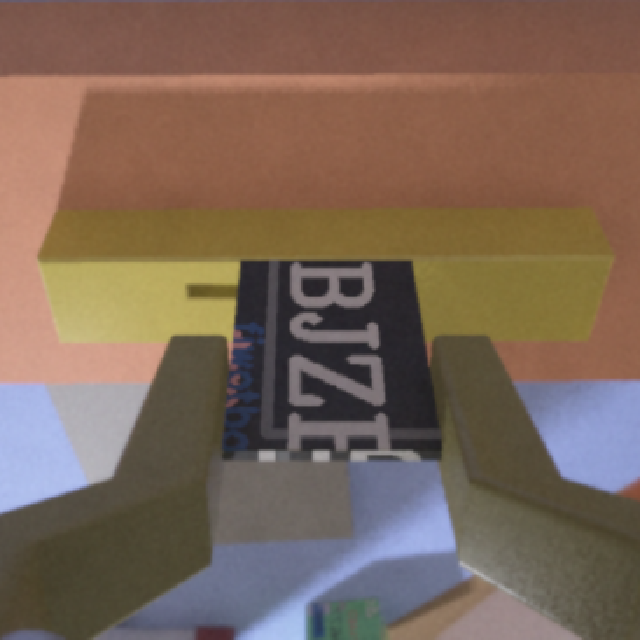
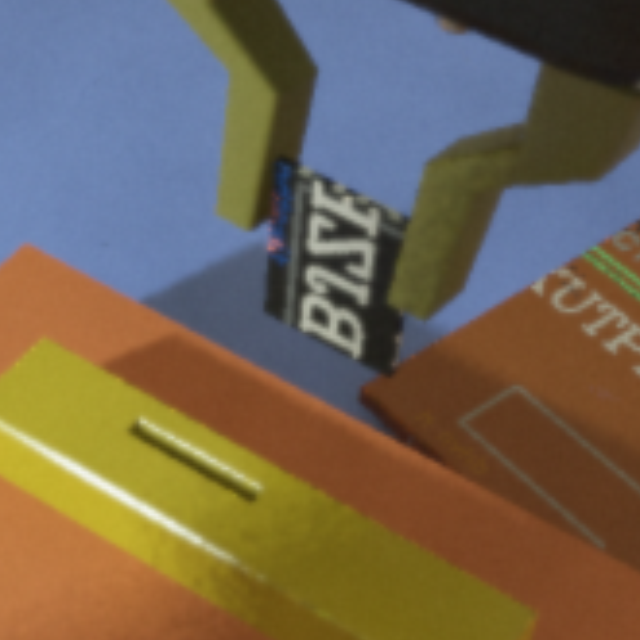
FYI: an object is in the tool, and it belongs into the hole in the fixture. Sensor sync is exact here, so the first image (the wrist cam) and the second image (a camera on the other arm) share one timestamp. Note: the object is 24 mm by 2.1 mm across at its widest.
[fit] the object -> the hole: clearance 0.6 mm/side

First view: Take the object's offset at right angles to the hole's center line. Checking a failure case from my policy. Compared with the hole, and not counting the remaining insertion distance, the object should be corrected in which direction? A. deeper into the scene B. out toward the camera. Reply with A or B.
A

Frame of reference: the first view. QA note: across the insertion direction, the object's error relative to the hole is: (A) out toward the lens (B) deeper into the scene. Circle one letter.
A

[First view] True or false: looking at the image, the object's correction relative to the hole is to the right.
False

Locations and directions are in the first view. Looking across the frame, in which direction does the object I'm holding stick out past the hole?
To the right.

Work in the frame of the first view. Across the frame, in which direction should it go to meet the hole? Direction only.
left
